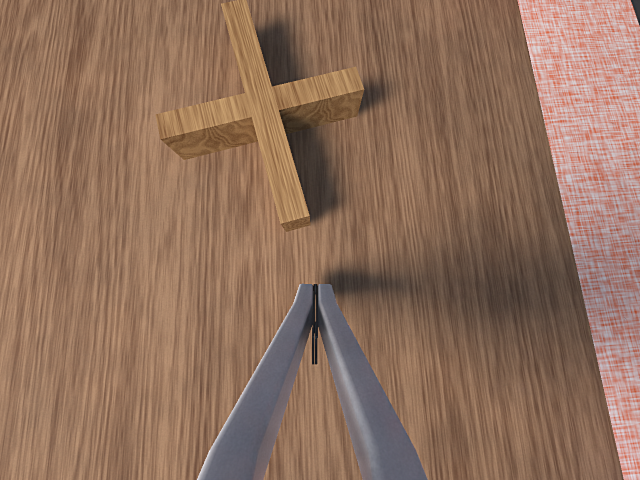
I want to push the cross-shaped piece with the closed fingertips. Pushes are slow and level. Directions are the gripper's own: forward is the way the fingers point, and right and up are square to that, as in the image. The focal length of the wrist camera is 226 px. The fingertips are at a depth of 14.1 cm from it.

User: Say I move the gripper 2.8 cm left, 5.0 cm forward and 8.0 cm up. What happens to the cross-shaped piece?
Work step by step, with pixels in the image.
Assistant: The push goes from [315, 295] to [276, 153].
In the image, it goes mostly up.
The center of mass is at [266, 115].
The push's line passes through the center of mass.
Pushing up, through the center of mass, slides it with almost no turn.
Answer: It slides along with almost no turn.
